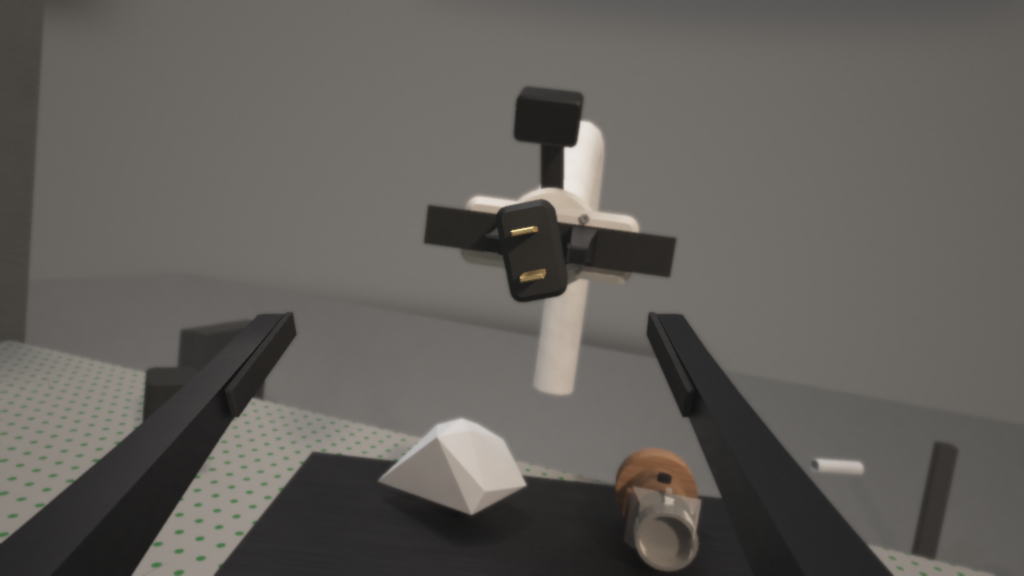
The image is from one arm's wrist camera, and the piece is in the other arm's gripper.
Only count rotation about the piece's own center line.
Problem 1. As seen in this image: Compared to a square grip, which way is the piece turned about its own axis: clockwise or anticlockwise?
Anticlockwise

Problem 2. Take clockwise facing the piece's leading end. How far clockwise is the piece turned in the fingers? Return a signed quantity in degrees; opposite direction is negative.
-18.6

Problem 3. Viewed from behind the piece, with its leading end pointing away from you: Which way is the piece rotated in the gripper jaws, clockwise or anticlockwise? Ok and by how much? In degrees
Clockwise, 18.6 degrees

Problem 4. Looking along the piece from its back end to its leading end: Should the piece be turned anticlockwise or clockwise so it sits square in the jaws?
Anticlockwise

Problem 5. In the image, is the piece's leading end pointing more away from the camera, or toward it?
Toward
